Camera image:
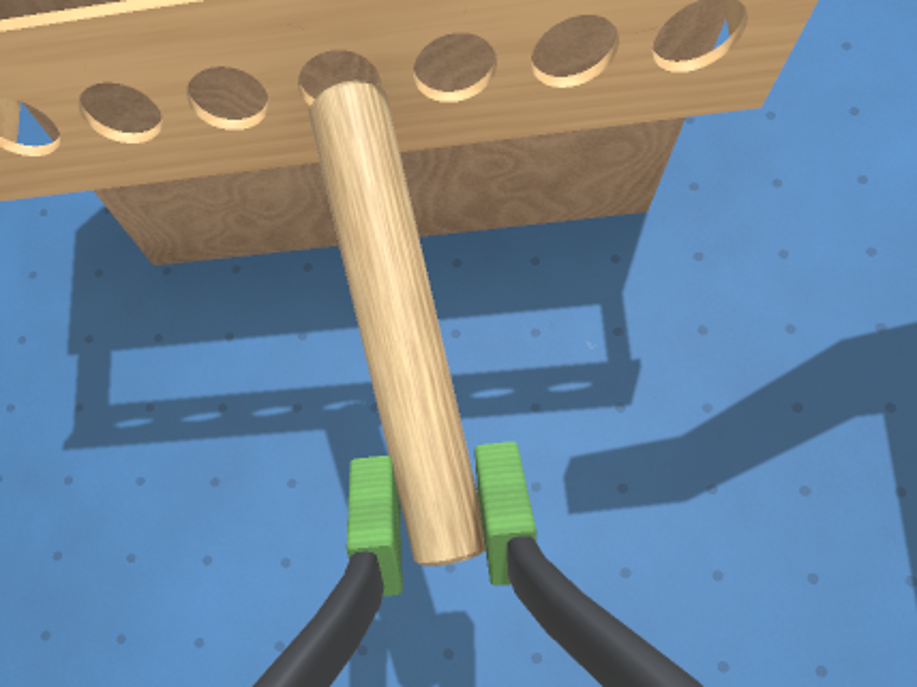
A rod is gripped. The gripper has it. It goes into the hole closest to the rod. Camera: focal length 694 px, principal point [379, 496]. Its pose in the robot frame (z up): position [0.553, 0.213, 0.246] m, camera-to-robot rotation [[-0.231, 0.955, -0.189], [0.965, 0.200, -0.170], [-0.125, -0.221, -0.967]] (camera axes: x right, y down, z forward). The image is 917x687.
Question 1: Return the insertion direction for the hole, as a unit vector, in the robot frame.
[-0.96, -0.27, 0.00]
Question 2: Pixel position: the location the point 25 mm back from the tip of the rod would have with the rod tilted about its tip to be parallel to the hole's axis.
[350, 222]
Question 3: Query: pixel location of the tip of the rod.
[346, 99]
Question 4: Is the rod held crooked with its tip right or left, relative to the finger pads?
Left
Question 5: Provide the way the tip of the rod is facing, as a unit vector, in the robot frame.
[-0.86, -0.40, 0.32]
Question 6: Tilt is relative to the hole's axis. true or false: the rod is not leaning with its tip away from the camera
true
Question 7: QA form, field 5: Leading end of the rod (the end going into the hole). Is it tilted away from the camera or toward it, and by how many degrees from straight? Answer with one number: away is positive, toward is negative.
-17°
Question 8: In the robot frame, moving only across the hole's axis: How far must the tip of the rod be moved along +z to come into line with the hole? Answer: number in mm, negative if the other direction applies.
1
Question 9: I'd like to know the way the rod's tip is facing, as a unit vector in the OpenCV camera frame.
[-0.23, -0.97, -0.07]
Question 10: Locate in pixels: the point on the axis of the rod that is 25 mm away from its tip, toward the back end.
[378, 237]
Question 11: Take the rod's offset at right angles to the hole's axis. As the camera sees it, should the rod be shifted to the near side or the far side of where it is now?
the near side
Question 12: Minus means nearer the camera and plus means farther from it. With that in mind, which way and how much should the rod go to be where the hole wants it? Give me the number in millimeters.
-1 mm
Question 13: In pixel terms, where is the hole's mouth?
[339, 85]
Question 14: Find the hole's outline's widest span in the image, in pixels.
82
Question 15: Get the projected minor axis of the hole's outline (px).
66
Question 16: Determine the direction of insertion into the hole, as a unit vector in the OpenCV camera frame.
[-0.04, -0.97, 0.23]
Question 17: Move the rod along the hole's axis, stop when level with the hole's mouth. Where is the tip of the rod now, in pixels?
[345, 89]
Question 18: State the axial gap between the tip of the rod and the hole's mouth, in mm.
2
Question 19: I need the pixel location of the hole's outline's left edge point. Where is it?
[298, 85]
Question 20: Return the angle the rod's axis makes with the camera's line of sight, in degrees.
65
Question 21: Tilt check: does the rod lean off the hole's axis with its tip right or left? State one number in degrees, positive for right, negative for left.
-12
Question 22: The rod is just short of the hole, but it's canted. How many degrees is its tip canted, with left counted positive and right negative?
+12°
